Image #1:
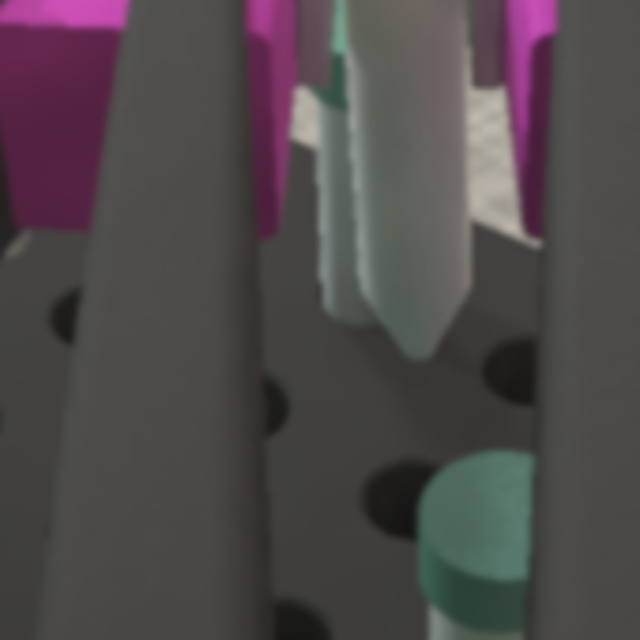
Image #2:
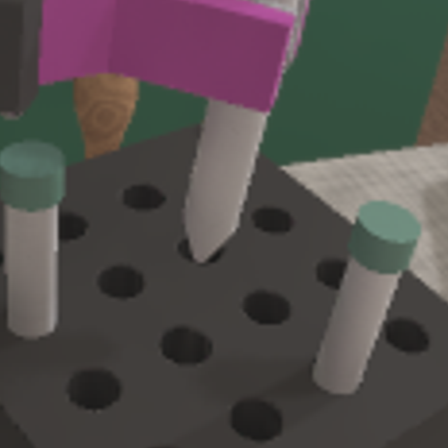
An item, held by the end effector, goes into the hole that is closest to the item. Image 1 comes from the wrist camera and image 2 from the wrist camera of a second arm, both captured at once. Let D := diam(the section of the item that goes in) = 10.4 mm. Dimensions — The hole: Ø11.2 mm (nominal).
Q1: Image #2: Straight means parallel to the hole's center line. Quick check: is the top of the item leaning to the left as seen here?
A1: No.

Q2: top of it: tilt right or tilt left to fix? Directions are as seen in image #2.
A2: left
